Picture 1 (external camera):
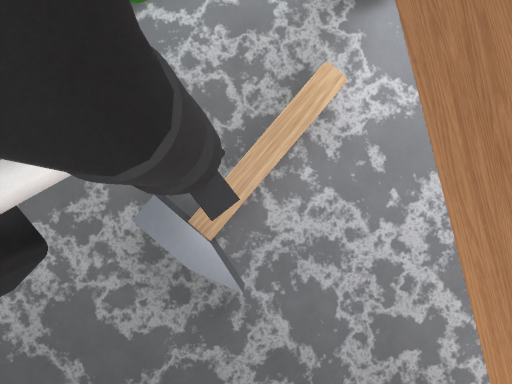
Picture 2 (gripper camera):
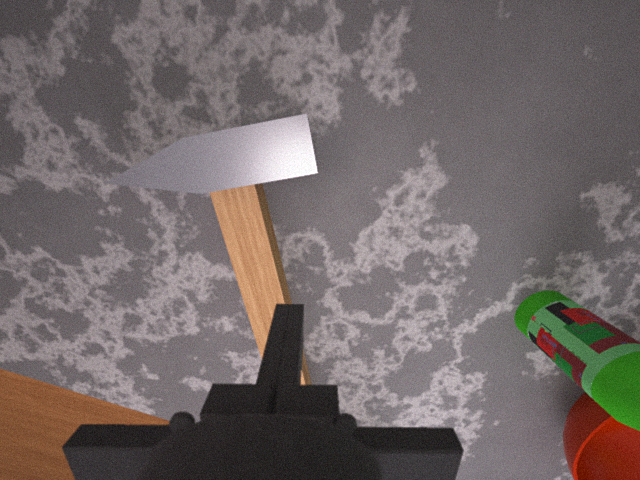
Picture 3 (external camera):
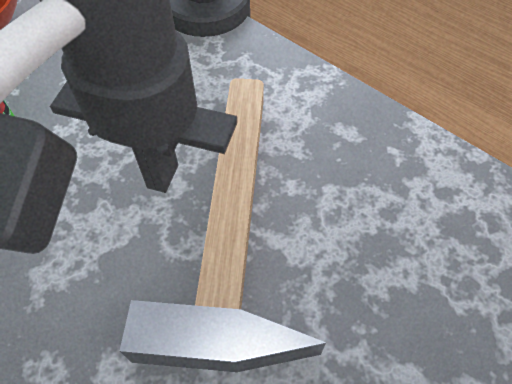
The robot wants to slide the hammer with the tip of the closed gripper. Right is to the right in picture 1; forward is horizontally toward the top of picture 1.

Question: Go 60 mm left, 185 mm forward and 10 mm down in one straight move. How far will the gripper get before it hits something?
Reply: About 185 mm
